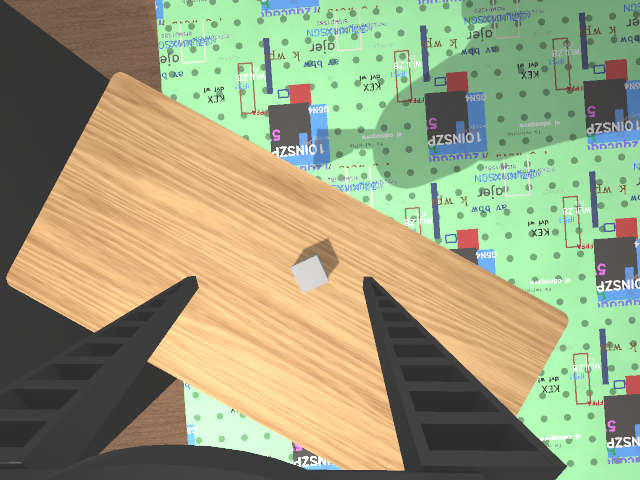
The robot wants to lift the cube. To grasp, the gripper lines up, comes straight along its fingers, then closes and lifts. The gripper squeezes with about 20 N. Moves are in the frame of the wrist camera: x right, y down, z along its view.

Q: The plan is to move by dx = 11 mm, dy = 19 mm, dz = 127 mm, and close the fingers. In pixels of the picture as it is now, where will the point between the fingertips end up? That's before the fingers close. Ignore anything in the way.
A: [311, 278]

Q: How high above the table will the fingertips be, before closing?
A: 14 mm

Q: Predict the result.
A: It's held firmly, and lifts cleanly.

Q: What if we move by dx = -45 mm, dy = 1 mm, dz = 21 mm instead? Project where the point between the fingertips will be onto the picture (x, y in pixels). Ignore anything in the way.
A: [208, 276]

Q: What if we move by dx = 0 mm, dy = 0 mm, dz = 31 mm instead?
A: [288, 273]

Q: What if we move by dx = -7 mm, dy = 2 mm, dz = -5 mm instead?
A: [262, 289]

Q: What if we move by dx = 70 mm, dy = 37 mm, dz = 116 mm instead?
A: [371, 298]
